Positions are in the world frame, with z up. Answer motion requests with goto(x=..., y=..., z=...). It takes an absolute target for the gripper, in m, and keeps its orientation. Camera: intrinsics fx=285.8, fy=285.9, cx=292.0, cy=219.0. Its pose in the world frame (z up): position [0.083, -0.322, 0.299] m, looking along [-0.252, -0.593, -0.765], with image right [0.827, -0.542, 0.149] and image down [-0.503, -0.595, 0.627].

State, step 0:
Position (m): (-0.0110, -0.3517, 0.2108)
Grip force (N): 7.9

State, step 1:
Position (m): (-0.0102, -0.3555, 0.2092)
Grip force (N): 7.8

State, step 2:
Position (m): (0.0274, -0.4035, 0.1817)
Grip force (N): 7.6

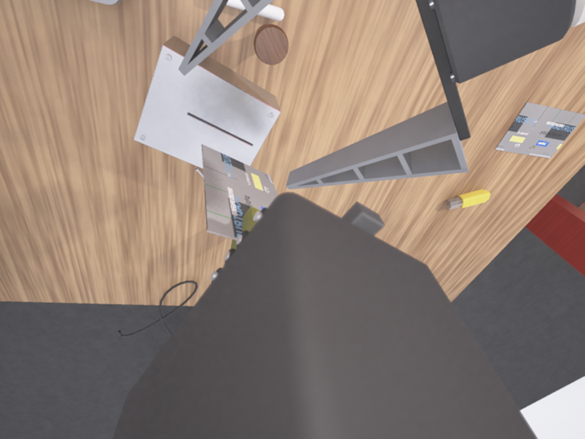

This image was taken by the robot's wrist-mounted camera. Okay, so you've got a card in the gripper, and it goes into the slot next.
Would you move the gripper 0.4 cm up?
goto(x=0.0274, y=-0.4035, z=0.1857)
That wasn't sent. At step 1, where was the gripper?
(-0.0102, -0.3555, 0.2092)
